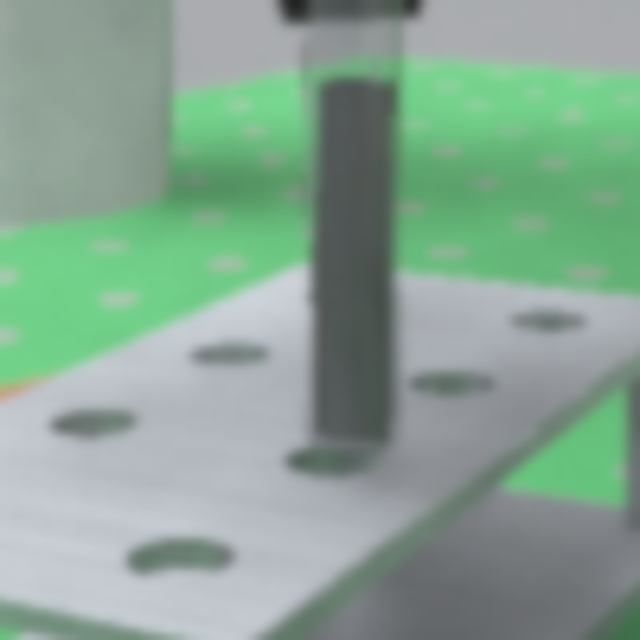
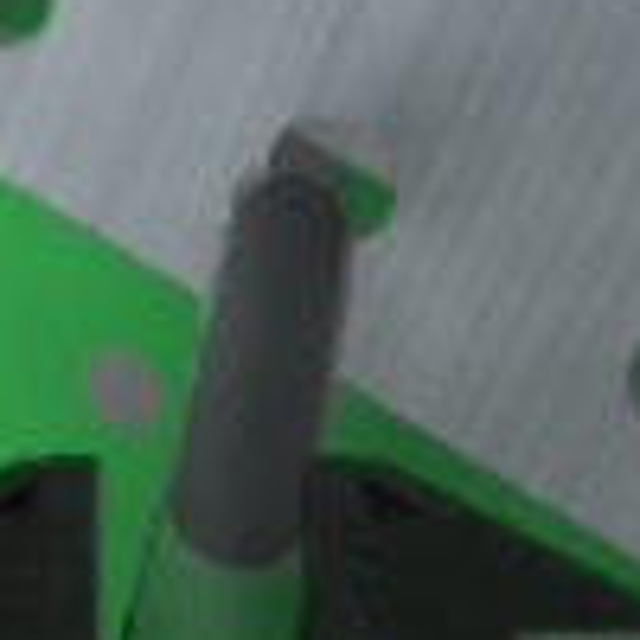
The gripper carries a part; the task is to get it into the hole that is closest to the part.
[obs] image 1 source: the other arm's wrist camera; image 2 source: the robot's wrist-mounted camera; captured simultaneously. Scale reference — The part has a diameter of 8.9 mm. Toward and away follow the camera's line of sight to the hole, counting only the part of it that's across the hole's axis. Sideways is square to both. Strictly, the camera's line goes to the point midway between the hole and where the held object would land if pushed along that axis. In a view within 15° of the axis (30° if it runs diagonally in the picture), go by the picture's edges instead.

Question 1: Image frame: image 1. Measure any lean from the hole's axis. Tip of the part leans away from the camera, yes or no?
No
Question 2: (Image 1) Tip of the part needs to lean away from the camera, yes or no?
Yes
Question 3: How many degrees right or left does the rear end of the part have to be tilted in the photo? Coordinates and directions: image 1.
2° left.
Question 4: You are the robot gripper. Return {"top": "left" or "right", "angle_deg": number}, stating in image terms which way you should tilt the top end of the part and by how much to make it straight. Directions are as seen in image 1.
{"top": "left", "angle_deg": 2}
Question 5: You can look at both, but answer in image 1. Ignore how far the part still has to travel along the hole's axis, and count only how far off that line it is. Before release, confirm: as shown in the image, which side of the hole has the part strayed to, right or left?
Right
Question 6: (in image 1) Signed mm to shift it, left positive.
1.9 mm
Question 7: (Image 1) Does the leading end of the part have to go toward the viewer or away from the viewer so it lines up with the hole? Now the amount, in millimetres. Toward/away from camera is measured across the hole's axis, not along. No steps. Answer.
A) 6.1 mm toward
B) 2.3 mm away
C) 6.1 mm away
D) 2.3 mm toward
B
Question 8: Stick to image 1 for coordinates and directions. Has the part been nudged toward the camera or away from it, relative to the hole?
Toward it
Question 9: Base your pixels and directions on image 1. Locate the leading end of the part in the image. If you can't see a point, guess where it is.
(351, 447)
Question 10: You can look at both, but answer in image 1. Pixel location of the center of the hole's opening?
(332, 459)
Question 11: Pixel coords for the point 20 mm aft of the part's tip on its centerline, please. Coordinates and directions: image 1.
(354, 237)
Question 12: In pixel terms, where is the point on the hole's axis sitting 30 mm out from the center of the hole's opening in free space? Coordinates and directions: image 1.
(325, 154)
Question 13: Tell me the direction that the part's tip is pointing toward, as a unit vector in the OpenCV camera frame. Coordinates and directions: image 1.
[-0.01, 1.00, -0.06]
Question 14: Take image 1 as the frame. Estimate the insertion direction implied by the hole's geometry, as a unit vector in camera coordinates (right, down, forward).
[0.03, 0.98, 0.20]
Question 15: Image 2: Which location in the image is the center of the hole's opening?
(331, 178)
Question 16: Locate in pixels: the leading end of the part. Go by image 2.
(292, 213)
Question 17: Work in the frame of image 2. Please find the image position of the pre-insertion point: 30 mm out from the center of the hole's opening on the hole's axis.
(159, 388)
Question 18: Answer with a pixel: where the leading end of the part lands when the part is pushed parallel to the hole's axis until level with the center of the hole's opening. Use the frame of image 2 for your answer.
(302, 201)
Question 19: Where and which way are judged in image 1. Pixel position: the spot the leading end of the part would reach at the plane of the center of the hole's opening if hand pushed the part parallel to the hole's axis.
(352, 467)
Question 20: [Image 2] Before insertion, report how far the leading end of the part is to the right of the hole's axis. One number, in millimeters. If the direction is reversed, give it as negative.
-0.5
